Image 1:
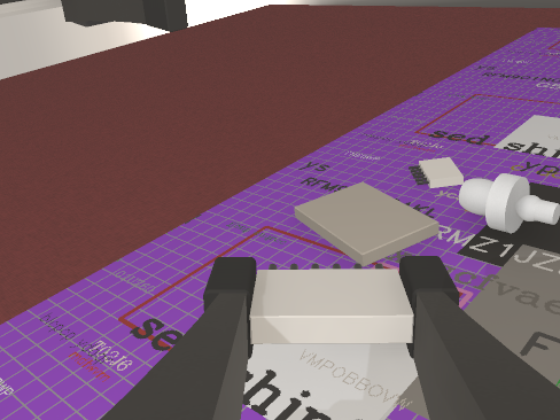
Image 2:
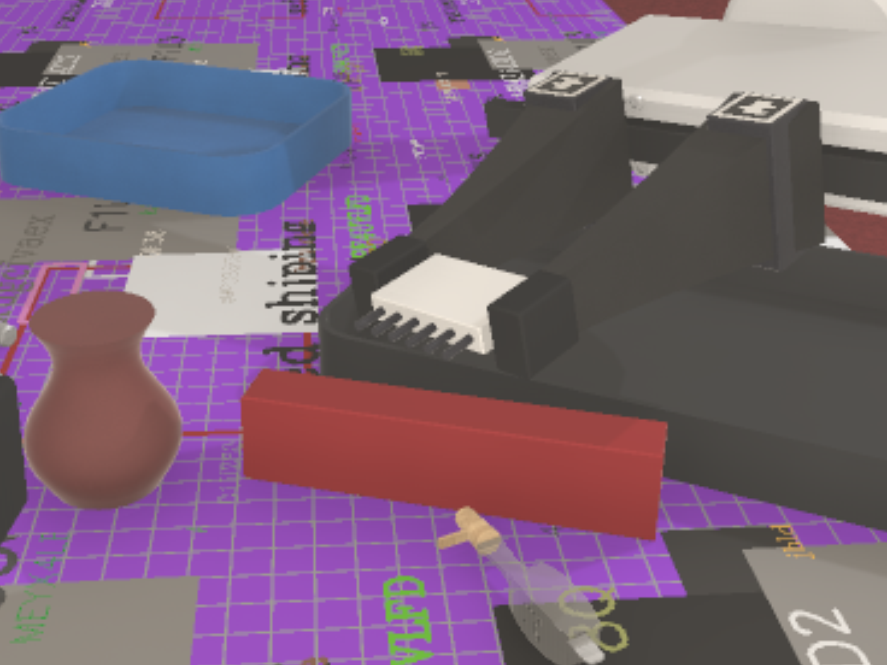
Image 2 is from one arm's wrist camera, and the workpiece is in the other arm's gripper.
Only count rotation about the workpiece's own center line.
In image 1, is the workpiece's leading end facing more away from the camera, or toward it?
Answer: away
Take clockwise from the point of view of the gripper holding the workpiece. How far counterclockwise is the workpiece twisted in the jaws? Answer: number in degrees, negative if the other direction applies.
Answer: 0
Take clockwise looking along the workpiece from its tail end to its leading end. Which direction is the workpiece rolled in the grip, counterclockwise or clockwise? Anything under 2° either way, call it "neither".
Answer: neither
